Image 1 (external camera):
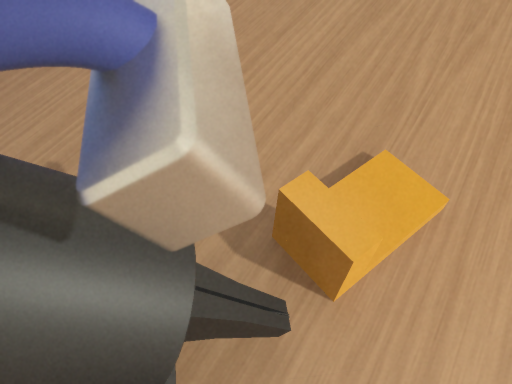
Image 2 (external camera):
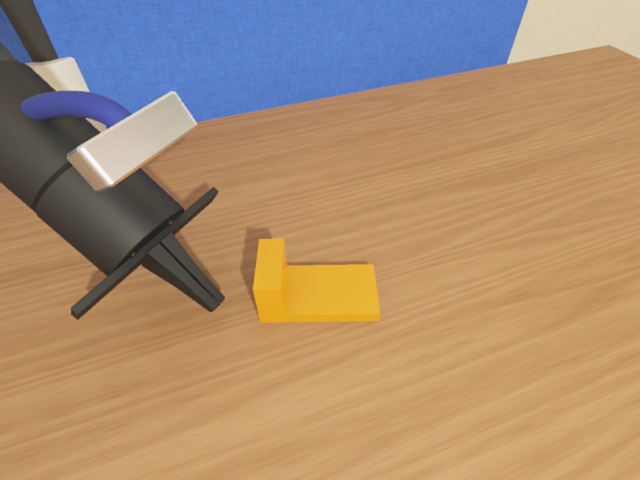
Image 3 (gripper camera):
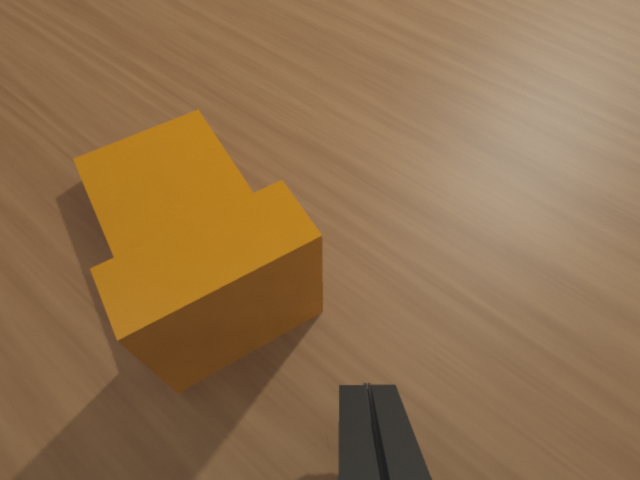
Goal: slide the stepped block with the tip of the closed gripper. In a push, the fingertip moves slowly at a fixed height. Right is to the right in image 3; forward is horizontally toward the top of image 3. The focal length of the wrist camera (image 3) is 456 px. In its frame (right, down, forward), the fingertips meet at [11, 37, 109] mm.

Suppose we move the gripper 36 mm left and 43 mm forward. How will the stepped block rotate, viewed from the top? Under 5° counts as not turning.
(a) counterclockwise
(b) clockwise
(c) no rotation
a

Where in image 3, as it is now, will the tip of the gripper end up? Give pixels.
[232, 243]

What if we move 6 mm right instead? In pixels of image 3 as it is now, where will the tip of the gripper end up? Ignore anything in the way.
[392, 396]

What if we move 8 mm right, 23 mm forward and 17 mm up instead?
[401, 277]
